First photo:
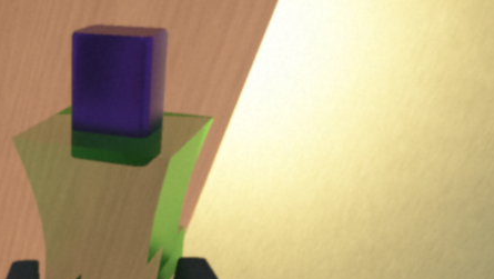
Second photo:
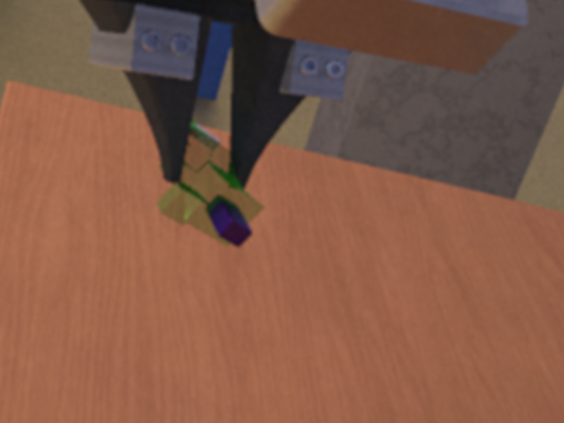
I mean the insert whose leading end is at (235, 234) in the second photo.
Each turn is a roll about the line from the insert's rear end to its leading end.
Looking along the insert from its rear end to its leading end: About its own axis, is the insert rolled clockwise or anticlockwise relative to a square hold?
anticlockwise
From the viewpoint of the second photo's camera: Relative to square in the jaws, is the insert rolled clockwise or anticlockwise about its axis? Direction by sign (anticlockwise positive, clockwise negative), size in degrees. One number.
-27
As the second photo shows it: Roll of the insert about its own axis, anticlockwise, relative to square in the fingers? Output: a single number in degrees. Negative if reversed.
-27
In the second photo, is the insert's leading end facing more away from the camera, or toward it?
toward
